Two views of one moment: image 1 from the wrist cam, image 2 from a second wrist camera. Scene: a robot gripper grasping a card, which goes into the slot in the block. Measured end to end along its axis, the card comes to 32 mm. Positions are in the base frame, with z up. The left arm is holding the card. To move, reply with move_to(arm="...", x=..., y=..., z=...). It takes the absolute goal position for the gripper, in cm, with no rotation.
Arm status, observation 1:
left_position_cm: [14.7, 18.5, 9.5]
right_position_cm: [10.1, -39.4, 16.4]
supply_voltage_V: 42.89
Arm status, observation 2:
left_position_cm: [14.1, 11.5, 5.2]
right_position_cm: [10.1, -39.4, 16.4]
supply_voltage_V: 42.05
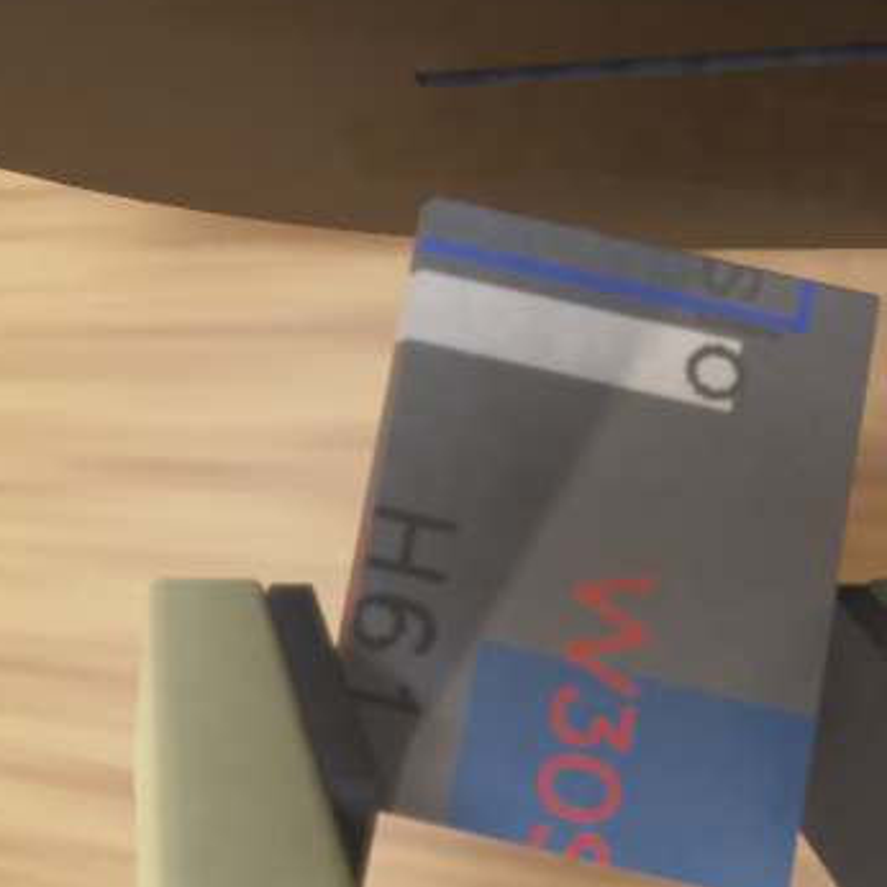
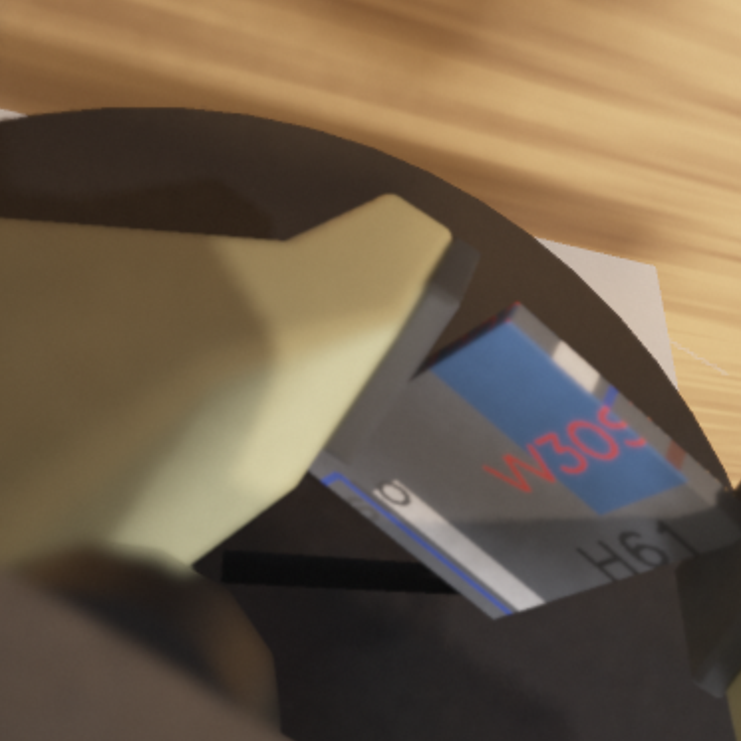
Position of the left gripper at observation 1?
[14.7, 18.5, 9.5]

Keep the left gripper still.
move_to(arm="left", x=14.1, y=11.5, z=5.2)
